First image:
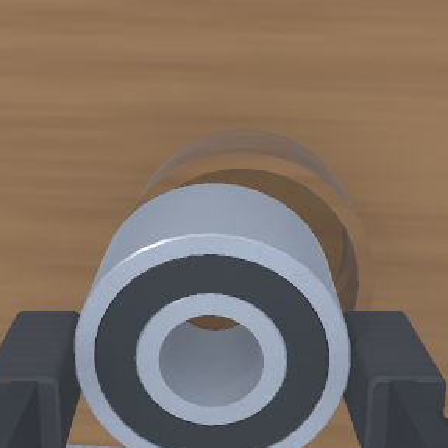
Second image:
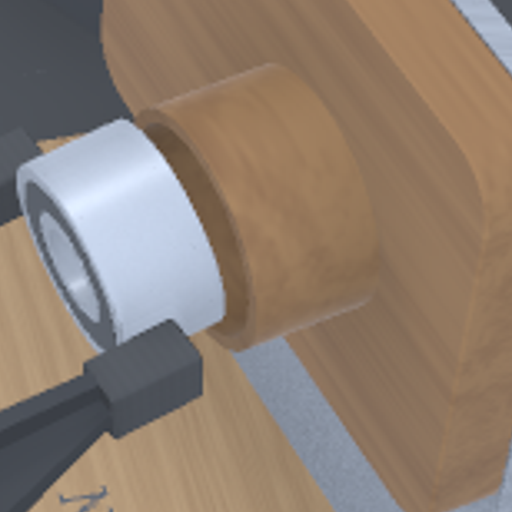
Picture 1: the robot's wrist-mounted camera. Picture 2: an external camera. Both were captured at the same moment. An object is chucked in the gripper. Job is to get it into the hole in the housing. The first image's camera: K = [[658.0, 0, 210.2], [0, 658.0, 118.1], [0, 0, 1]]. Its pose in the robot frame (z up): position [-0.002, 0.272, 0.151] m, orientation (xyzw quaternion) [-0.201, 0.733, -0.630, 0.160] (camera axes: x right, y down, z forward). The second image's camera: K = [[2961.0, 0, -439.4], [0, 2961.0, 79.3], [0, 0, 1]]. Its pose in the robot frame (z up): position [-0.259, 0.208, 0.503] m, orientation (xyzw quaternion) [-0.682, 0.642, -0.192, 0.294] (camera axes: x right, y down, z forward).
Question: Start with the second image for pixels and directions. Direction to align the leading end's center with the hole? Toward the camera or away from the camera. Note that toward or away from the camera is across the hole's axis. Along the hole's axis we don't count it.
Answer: toward
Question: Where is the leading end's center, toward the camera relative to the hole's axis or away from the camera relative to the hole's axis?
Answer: away
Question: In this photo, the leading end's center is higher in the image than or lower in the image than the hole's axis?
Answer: higher
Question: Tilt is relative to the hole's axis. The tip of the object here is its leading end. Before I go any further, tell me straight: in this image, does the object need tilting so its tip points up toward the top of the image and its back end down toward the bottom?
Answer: No
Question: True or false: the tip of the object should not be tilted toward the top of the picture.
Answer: True
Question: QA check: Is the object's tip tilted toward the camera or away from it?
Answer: The tip is tilted 4° toward the camera.
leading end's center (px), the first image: (214, 291)
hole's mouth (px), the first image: (241, 280)
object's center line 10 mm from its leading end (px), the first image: (212, 327)
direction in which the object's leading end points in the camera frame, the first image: [0.03, -0.26, 0.97]
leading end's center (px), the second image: (167, 220)
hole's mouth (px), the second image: (191, 230)
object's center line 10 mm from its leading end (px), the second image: (113, 245)
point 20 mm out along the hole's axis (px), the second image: (81, 271)
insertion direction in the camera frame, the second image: [0.93, -0.33, 0.14]
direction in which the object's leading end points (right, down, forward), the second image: [0.90, -0.42, 0.08]
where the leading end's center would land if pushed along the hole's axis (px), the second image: (179, 215)
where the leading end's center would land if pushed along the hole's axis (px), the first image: (215, 286)
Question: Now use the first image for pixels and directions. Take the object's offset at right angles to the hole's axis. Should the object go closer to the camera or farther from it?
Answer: Closer
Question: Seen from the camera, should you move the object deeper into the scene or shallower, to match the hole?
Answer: Shallower
